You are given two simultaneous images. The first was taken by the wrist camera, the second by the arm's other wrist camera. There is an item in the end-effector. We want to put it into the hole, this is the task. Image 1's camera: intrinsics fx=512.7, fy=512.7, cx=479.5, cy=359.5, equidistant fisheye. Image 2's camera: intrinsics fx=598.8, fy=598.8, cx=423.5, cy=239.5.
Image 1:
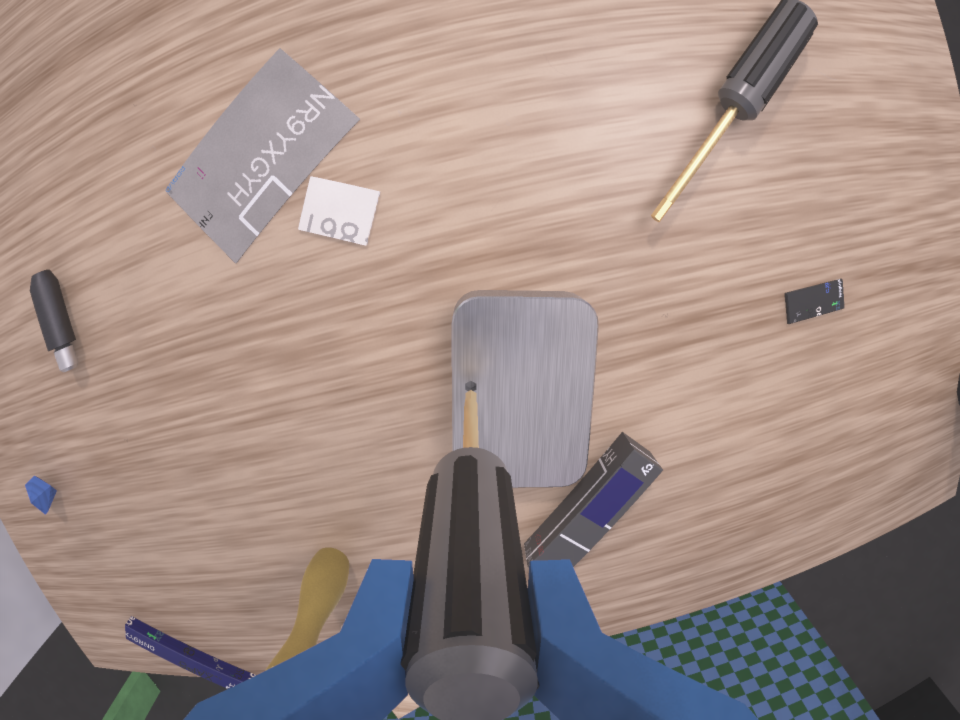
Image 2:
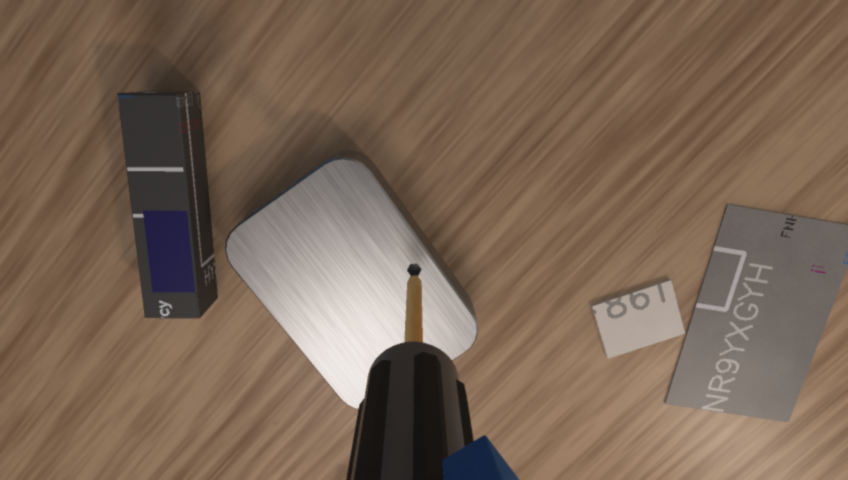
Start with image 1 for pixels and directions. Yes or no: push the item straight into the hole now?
Yes. It's lined up and straight, so guide it straight in.
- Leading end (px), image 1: (470, 395)
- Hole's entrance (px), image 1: (470, 386)
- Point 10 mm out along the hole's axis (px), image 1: (470, 394)
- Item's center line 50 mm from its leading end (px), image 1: (470, 451)
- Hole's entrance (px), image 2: (414, 269)
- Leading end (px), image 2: (414, 281)
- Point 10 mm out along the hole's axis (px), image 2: (414, 279)
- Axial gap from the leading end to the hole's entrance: 11.6 mm
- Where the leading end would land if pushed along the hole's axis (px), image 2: (414, 270)
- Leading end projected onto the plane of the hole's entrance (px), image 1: (470, 386)
